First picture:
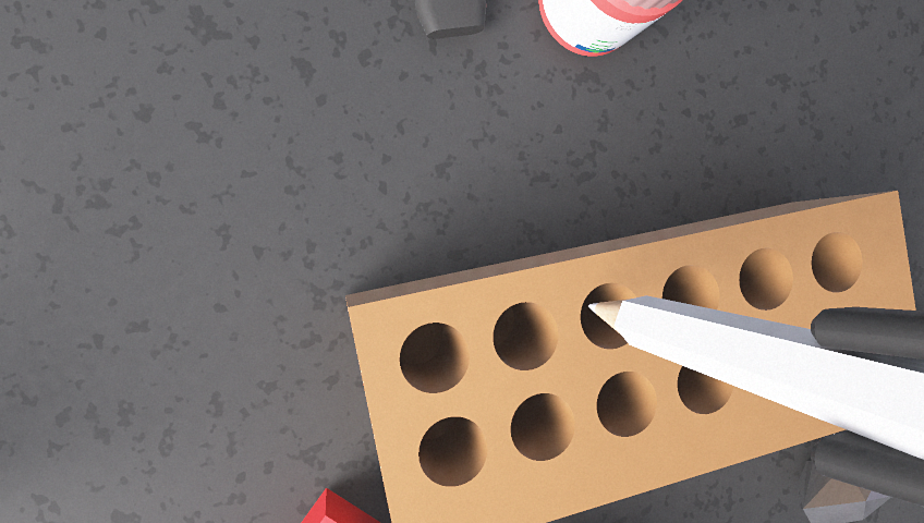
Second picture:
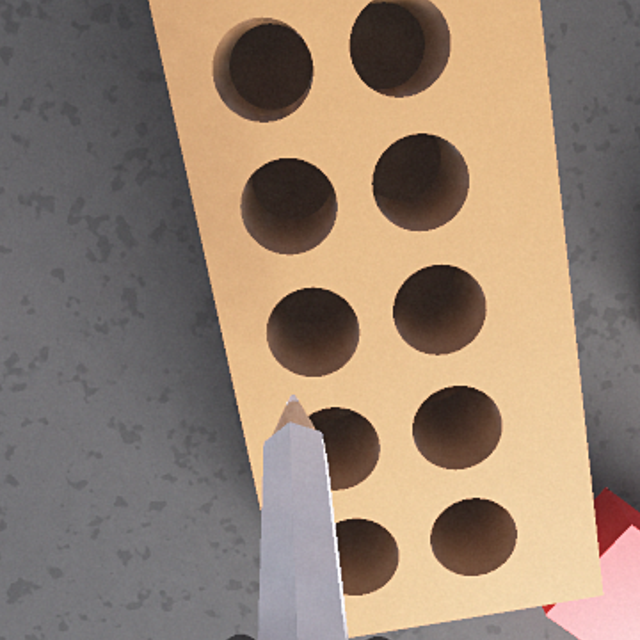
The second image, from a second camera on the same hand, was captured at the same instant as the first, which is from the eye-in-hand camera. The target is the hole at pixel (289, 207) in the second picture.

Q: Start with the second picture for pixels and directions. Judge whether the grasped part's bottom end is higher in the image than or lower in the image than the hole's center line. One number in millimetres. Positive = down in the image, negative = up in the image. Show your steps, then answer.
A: Leading end at (293, 397), hole at (289, 207)
Gap along the axis ≈ 7.7 mm
Pushed straight in, it lands at (293, 381)
Its miss has a component of 174.4 px down in the image
Scale that way ≈ 5.77 px/mm
Offset = 174.4 / 5.77 = 30.2 mm
Final answer: 30.2

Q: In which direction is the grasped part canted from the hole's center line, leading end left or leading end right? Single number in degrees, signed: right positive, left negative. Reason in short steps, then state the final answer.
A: Leading end at (293, 397)
50 mm back along its center line: (300, 557)
If it were straight, that would be at (286, 548)
The difference has a component of 13.7 px right
At about 8.71 px/mm, that's 13.7 / 8.71 = 1.6 mm
Its back end leans asin(1.6 / 50) = 2° that way, so its leading end points left
Final answer: -2

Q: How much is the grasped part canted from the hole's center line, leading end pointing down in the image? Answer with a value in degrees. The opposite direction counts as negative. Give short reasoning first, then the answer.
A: Leading end at (293, 397)
50 mm back along its center line: (300, 557)
If it were straight, that would be at (286, 548)
The difference has a component of 8.6 px down in the image
At about 7.77 px/mm, that's 8.6 / 7.77 = 1.1 mm
Its back end leans asin(1.1 / 50) = 1° that way, so its leading end points up in the image
Final answer: -1
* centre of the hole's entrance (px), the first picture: (691, 297)
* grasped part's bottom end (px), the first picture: (590, 306)
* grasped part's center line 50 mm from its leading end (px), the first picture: (737, 349)
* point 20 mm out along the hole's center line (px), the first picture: (746, 303)
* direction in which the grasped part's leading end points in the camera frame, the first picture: [-0.19, -0.05, 0.98]
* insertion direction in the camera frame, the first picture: [-0.21, -0.01, 0.98]
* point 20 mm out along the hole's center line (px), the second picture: (286, 228)
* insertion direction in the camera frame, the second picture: [-0.02, -0.29, 0.96]
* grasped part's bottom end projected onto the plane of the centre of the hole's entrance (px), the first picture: (576, 303)

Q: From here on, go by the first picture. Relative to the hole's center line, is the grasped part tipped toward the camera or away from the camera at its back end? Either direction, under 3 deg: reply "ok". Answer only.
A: ok

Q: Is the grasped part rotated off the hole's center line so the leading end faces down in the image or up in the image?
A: up
